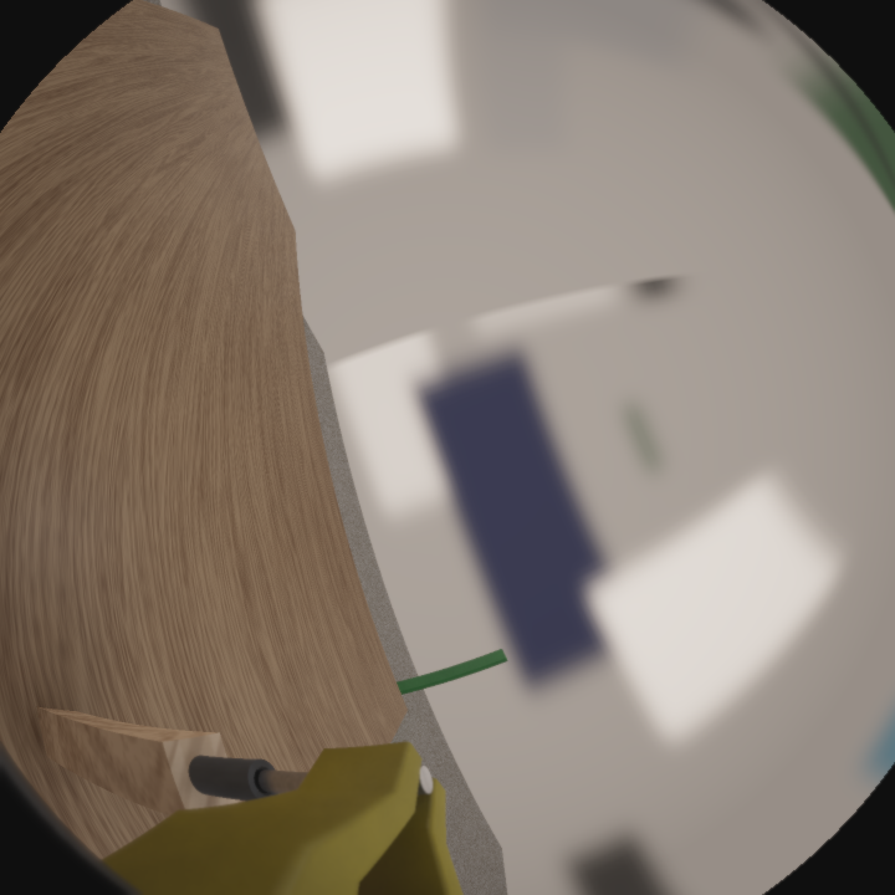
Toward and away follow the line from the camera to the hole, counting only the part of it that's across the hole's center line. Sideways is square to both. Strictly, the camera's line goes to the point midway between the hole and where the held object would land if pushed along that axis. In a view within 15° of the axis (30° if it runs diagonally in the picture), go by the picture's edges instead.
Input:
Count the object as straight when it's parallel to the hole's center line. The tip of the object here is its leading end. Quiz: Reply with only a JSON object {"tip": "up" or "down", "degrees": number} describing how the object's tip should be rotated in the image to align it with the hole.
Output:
{"tip": "down", "degrees": 4}

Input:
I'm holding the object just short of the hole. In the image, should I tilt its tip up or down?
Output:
Down

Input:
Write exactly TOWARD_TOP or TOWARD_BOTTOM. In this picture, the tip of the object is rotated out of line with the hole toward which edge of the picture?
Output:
TOWARD_TOP

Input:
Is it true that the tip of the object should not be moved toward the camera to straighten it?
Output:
No
